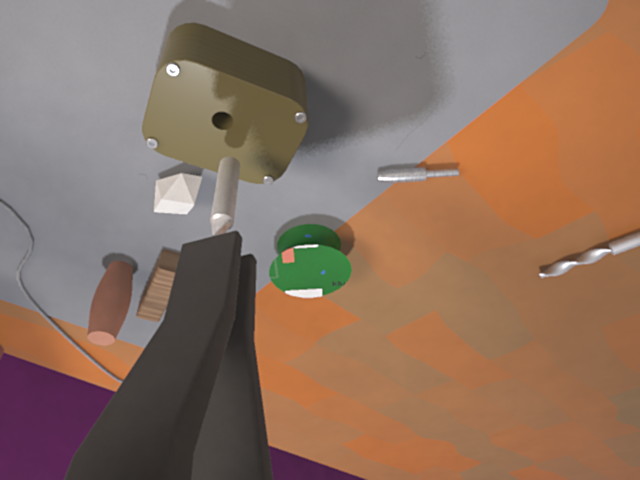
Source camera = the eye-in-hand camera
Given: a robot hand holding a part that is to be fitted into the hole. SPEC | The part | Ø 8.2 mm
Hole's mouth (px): (222, 120)
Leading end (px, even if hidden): (230, 163)
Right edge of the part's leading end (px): (238, 165)
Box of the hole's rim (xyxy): [211, 111, 233, 130]
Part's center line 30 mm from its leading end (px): (223, 213)
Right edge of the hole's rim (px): (233, 122)
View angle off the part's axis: 36.2°
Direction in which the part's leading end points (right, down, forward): [-0.04, -0.70, 0.71]
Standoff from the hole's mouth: 11.4 mm
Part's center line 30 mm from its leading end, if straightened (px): (224, 215)
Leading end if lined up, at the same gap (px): (220, 137)
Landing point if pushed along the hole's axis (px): (232, 146)

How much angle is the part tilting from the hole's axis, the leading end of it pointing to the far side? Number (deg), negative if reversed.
+2.5

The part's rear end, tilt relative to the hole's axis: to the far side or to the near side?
Near side

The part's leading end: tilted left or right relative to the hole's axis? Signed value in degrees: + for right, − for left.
+1.2

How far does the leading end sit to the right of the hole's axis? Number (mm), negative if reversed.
+5.0

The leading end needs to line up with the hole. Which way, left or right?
Left

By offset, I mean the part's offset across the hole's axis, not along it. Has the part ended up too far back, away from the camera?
Yes
